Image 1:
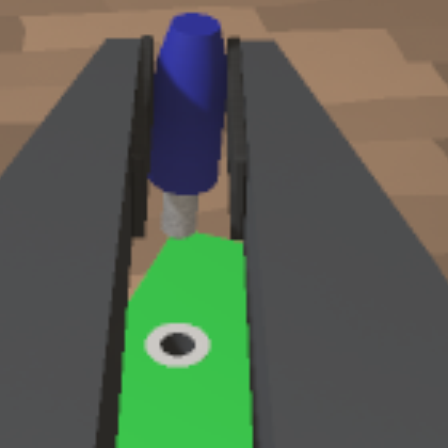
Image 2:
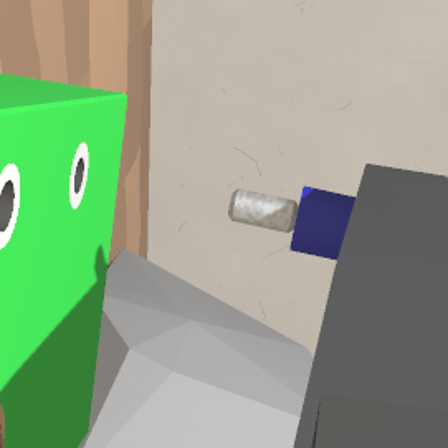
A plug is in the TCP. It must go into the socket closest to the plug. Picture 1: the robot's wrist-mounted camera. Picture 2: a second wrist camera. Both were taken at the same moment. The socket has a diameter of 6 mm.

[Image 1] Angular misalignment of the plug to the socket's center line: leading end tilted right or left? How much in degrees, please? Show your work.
Leading end at [178, 231]
30 mm back along its center line: [192, 67]
If it were straight, that would be at [179, 65]
The difference has a component of 12.3 px right
At about 6.85 px/mm, that's 12.3 / 6.85 = 1.8 mm
Its rear end leans asin(1.8 / 30) = 3° that way, so its leading end points left
Answer: Left, 3 deg
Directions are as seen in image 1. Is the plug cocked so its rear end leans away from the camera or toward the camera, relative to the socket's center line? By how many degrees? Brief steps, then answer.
Leading end at [178, 231]
30 mm back along its center line: [192, 67]
If it were straight, that would be at [179, 65]
The difference has a component of 1.9 px toward the camera
At about 3.23 px/mm, that's 1.9 / 3.23 = 0.6 mm
Its rear end leans asin(0.6 / 30) = 1° that way, so its leading end points away from the camera
Answer: Toward, 1 deg
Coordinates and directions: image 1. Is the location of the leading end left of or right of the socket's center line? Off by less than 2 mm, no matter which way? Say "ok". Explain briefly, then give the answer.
Leading end at [178, 231], socket at [177, 344]
Gap along the axis ≈ 25.0 mm
Pushed straight in, it lands at [177, 351]
Its miss has a component of 0.3 px left
Scale that way ≈ 5.86 px/mm
Offset = 0.3 / 5.86 = 0.1 mm
Answer: ok
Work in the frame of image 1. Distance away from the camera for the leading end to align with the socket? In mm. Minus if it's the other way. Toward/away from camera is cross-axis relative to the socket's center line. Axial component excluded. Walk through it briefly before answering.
Image 1: leading end at [178, 231], socket at [177, 344]
Image 2: leading end at [230, 203], socket at [79, 175]
Let g be the gap along the axis, d the offset away from image 1's camera, and s the offset to the right in image 1
s ≈ -0.1 mm
In image 1 it looks 17.6 mm out along the axis: 0.74 g + 0.67 d = 17.6
In image 2 it looks 24.0 mm out along the axis: 0.97 g + 0.2 d + 0.11 s = 24.0
Solving: g = 25.0 mm, d = -1.4 mm
Answer: 1.4
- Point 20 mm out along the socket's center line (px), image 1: [178, 250]
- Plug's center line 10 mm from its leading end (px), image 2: [290, 216]
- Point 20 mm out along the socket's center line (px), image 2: [201, 194]
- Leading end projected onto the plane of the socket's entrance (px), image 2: [76, 179]
